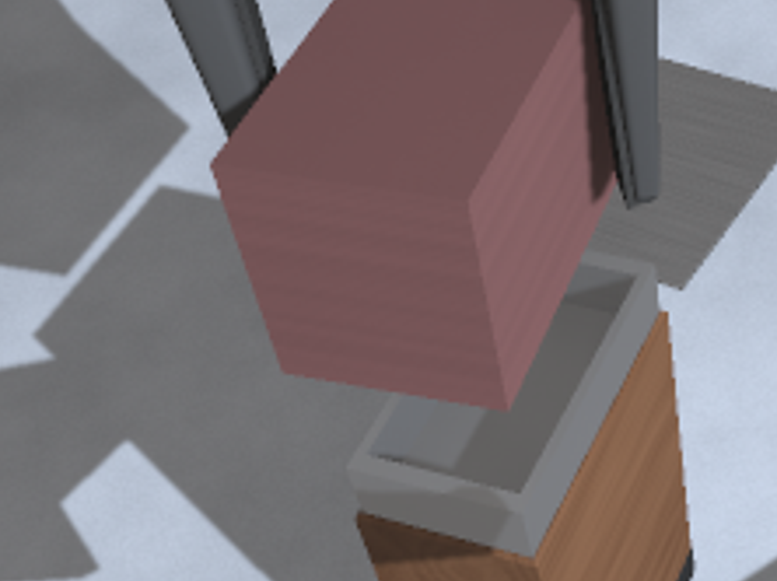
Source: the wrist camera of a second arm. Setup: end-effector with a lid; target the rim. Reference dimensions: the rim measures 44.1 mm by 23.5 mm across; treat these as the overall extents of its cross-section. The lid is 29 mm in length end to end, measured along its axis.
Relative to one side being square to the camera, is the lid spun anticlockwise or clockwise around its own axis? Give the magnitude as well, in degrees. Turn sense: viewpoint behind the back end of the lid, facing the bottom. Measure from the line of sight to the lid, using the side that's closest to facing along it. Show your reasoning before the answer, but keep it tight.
Across its bottom, its midline runs from (365, 241) to (575, 272)
Square to the camera, that would run from (356, 276) to (578, 237)
So it's rolled about 28° clockwise
Final answer: Clockwise, 28°
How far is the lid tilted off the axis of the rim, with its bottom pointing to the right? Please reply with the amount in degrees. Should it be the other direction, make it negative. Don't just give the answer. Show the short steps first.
Bottom at (468, 256)
20 mm back along its center line: (441, 118)
If it were straight, that would be at (437, 123)
The difference has a component of 4.7 px to the right
At about 9.03 px/mm, that's 4.7 / 9.03 = 0.5 mm
Its back end leans asin(0.5 / 20) = 1° that way, so its bottom points to the left
Final answer: -1
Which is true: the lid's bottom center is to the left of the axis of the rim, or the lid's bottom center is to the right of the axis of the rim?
Left
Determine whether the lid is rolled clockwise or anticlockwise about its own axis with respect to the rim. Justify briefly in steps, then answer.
Across its bottom, its midline runs from (365, 241) to (575, 272)
Matched to the rim, that would run from (369, 235) to (571, 279)
So it's rolled about 5° anticlockwise
Final answer: Anticlockwise
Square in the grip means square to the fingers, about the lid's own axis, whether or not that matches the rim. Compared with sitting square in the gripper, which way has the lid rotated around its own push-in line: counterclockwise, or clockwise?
It has rotated clockwise, by 27 degrees.
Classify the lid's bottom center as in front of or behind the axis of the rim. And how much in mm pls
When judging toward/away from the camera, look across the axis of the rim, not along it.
Behind, 4.6 mm
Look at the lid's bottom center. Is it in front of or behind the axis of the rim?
Behind
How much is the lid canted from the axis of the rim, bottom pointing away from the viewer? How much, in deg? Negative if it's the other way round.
-2
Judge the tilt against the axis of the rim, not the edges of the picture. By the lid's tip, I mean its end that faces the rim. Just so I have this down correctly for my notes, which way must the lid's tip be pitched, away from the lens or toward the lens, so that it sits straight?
Away
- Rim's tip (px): (507, 361)
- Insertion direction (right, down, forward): [0.05, 0.61, 0.79]
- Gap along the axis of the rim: 14.4 mm
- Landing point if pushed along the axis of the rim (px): (488, 339)
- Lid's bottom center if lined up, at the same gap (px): (489, 278)
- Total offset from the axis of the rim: 4.9 mm
